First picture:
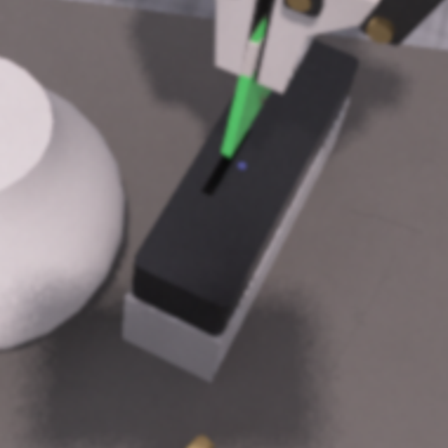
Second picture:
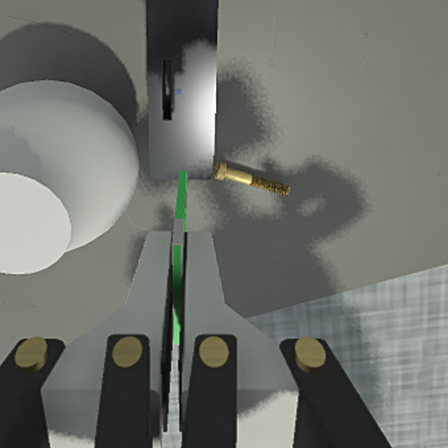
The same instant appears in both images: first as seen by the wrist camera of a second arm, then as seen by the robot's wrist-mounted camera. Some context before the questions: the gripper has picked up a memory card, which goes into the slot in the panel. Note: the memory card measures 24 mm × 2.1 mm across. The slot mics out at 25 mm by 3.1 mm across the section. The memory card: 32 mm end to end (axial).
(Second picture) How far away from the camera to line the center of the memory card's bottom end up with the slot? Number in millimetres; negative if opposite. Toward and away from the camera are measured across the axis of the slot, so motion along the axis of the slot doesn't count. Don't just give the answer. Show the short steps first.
The second picture: leading end at (183, 208), slot at (166, 91)
The first picture: leading end at (247, 120), slot at (226, 159)
Let g be the gap along the axis, d the offset away from the second picture's camera, and s the offset to the right in the second picture
s ≈ 10.4 mm
In the second picture it looks 32.7 mm out along the axis: 0.38 g + 0.92 d - 0.09 s = 32.7
In the first picture it looks 9.2 mm out along the axis: 0.59 g - 0.75 d - 0.31 s = 9.2
Solving: g = 44.3 mm, d = 18.3 mm
Answer: -18.3
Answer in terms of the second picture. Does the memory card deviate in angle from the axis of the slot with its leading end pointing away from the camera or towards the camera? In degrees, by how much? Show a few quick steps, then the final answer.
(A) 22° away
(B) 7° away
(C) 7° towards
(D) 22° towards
Leading end at (183, 208)
30 mm back along its center line: (178, 288)
If it were straight, that would be at (178, 302)
The difference has a component of 13.2 px towards the camera
At about 3.61 px/mm, that's 13.2 / 3.61 = 3.7 mm
Its tail end leans asin(3.7 / 30) = 7° that way, so its leading end points away from the camera
Answer: B
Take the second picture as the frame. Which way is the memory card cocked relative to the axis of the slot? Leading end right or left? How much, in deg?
1° right
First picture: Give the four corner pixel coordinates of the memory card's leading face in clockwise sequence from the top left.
(262, 86), (271, 89), (230, 157), (221, 153)
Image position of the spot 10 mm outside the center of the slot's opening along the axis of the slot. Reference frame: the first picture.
(230, 137)
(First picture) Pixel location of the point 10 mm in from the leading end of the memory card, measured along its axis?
(255, 88)
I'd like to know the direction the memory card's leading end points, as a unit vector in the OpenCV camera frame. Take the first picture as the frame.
[-0.14, 0.64, 0.76]
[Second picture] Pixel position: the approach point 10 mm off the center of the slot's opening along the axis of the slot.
(164, 101)
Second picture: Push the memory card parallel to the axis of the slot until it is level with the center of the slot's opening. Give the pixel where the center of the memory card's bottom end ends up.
(187, 134)
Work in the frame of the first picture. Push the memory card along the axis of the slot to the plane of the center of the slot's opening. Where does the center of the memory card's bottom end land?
(224, 225)
